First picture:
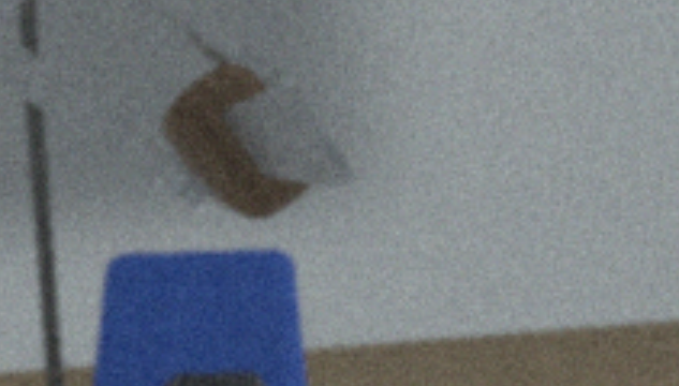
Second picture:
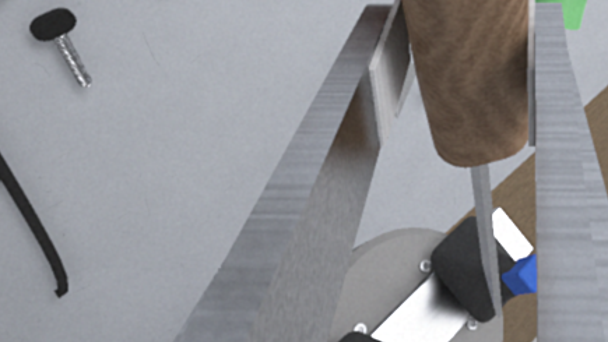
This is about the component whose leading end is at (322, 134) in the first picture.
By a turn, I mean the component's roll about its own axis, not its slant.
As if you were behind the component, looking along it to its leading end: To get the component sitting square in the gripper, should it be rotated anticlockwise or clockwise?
clockwise
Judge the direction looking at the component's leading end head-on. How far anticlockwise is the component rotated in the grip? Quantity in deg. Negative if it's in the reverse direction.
-17
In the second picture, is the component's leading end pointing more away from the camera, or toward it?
away
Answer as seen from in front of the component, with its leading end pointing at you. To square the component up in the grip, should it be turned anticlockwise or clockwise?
anticlockwise
